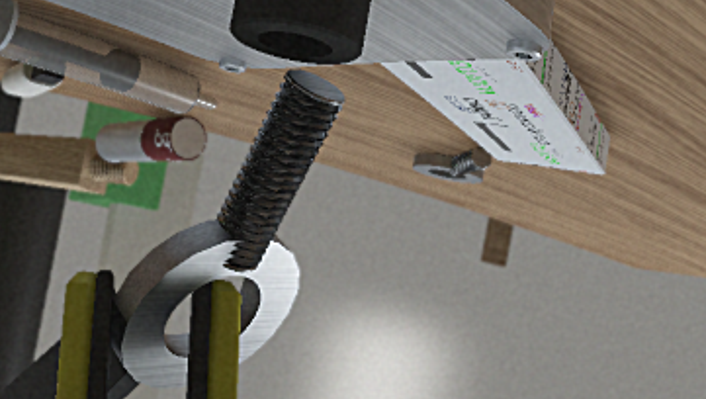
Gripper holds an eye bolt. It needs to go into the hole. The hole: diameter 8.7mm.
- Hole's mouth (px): [294, 44]
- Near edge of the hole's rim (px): [296, 33]
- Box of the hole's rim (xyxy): [257, 31, 332, 56]
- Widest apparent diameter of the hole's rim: 77 px
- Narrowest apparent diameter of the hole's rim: 21 px
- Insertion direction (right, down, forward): [0.19, -0.98, -0.10]
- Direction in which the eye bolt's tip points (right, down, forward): [0.38, -0.71, -0.60]
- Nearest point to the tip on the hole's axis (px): [290, 69]
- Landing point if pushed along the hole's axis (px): [321, 60]
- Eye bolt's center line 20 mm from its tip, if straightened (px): [285, 249]
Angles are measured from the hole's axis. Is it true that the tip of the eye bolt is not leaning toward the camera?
No
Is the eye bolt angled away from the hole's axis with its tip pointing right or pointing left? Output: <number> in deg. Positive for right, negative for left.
15.0
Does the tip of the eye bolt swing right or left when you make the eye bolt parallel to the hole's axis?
Left
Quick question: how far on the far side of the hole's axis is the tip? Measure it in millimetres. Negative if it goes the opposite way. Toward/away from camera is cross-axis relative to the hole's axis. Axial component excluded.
5
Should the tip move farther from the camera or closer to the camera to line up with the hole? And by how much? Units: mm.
5 mm closer
